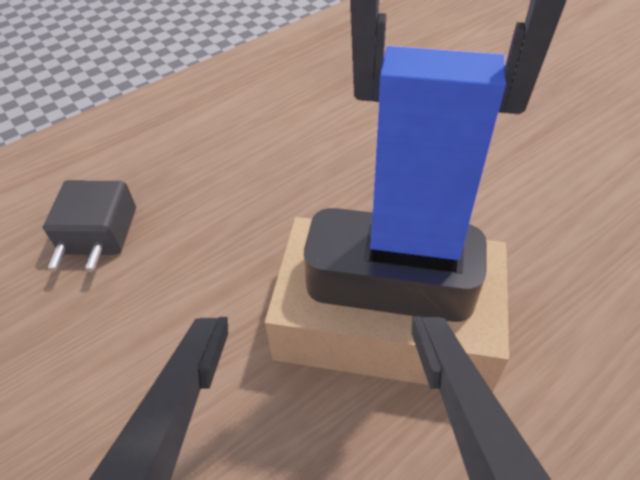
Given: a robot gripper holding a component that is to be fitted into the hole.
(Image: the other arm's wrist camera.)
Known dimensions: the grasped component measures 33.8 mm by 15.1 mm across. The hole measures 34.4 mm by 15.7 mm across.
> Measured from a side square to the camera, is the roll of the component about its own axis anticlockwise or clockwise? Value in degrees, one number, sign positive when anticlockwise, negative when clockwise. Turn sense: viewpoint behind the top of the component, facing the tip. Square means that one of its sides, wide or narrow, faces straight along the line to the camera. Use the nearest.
2
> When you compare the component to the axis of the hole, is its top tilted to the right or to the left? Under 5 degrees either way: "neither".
neither
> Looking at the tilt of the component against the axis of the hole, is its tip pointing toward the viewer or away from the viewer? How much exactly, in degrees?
0 degrees
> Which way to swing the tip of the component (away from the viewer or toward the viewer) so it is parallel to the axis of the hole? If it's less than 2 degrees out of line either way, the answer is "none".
none
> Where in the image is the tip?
[416, 239]
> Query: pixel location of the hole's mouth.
[414, 248]
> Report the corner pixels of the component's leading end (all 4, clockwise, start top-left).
[375, 220], [460, 230], [459, 260], [370, 249]
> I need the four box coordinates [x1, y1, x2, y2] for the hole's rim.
[368, 228, 459, 269]
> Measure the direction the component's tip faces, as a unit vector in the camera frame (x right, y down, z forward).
[0.03, 0.64, 0.77]
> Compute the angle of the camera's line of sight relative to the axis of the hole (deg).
39 degrees
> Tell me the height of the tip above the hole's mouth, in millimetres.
5.3 mm
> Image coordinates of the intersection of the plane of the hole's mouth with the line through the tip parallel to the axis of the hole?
[414, 248]
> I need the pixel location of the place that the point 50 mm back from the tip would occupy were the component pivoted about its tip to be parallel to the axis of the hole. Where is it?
[431, 140]
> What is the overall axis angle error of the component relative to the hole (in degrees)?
0 degrees
